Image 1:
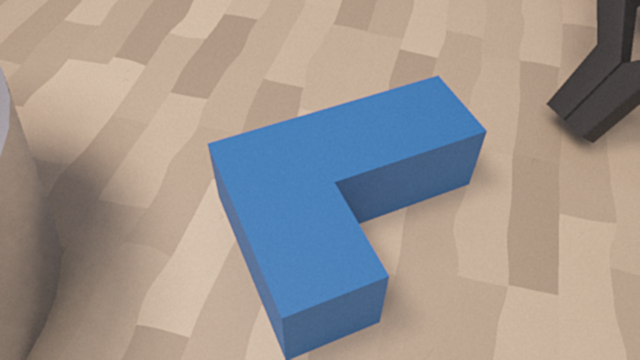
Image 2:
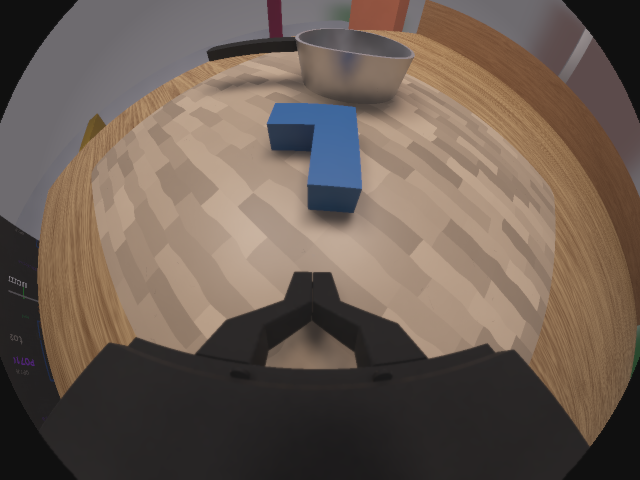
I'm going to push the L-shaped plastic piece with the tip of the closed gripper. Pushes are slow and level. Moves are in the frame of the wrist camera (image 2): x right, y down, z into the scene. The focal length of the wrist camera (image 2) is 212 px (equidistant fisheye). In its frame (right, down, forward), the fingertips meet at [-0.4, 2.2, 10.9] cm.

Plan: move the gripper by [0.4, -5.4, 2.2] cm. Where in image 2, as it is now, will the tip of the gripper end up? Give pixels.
[319, 189]

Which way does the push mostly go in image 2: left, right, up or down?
up

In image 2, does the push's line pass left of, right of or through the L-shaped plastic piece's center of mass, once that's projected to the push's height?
Through it

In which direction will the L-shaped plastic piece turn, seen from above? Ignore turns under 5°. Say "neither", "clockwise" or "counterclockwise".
neither
